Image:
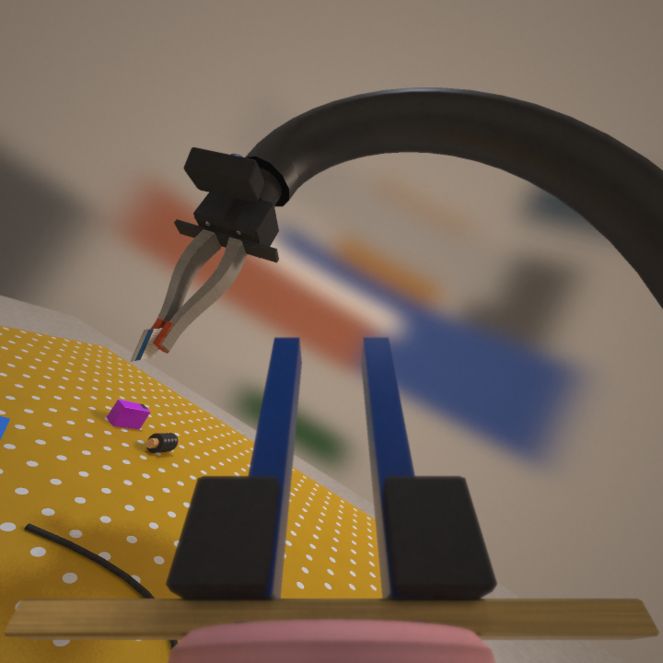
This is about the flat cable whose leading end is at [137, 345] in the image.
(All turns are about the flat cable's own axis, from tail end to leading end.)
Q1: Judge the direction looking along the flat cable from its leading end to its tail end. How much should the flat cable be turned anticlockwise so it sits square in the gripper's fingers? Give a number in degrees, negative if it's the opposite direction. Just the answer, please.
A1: 11
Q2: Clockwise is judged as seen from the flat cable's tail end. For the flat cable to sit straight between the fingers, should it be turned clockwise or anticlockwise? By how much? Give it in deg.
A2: Clockwise, 11°
